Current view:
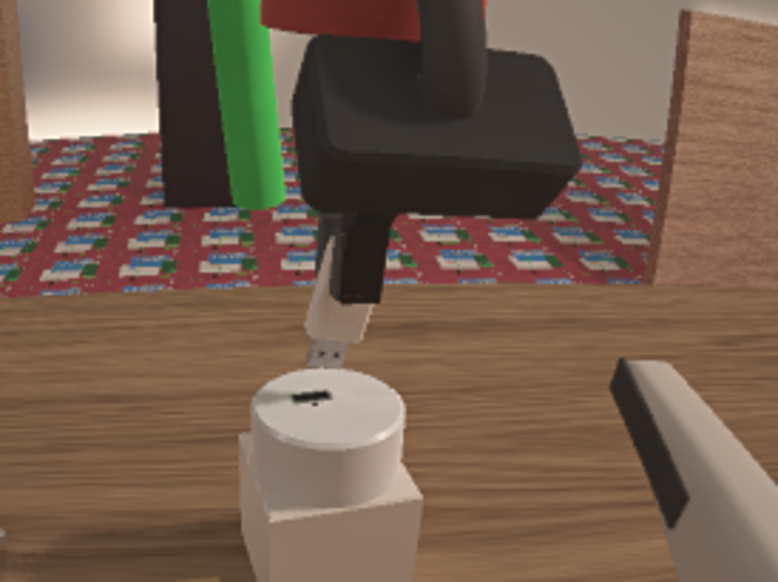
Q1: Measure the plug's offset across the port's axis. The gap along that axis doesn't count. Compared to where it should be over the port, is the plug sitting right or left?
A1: right
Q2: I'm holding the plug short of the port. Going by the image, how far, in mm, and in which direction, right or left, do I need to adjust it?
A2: 4 mm, left
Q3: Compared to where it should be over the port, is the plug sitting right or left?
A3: right
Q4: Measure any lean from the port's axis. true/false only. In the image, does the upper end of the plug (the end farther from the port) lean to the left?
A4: false
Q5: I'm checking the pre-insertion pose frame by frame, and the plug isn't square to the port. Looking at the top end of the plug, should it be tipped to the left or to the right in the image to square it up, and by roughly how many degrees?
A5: To the left, about 14°
